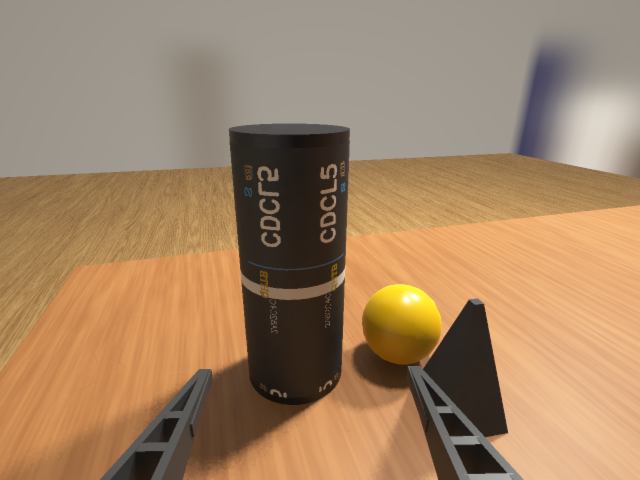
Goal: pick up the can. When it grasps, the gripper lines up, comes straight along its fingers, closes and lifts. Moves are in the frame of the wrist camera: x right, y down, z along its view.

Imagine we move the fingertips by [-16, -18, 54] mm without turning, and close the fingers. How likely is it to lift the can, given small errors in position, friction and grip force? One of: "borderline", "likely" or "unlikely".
unlikely

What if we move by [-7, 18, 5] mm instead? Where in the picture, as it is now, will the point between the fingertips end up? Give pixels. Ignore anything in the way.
[290, 423]

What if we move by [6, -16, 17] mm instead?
[327, 310]

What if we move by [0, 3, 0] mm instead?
[310, 382]

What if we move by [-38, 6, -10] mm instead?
[175, 408]

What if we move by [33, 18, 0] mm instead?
[415, 431]

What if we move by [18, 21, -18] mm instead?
[376, 477]

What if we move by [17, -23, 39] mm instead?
[353, 283]

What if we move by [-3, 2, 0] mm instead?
[300, 379]
